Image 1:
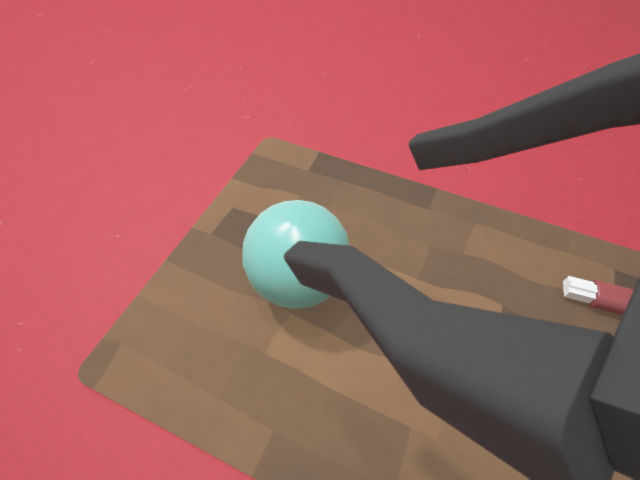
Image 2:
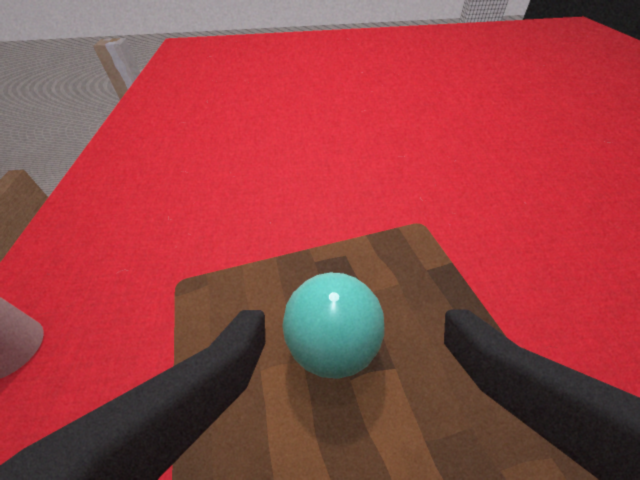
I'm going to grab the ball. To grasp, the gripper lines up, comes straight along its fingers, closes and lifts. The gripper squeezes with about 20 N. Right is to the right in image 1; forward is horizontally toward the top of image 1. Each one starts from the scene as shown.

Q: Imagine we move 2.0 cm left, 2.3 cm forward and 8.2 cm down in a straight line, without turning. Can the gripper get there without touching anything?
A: No.

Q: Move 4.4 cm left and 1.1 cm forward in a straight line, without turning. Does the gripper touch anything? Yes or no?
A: No

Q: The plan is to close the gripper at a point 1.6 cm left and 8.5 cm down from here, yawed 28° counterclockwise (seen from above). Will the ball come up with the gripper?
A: No
